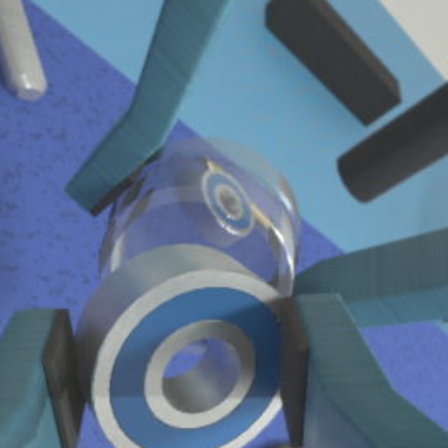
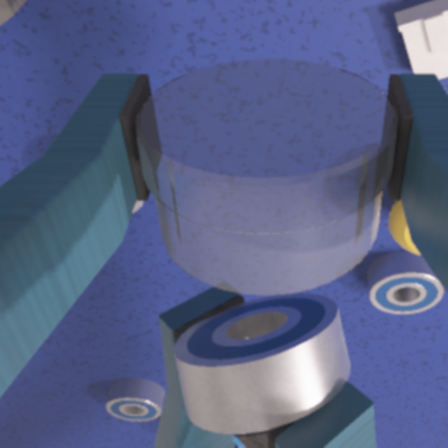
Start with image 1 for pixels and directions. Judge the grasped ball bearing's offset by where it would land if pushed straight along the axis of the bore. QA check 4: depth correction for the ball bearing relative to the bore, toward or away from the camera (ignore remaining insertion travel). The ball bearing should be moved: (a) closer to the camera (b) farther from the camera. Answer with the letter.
b

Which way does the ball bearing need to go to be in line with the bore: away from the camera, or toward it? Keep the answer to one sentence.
It needs to go away from the camera.

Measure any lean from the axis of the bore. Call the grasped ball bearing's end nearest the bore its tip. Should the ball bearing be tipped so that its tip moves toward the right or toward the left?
Its tip should move toward the right.

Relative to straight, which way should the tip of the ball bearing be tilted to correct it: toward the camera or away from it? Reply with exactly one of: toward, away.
toward

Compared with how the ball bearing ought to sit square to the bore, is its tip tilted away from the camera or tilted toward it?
Away from the camera
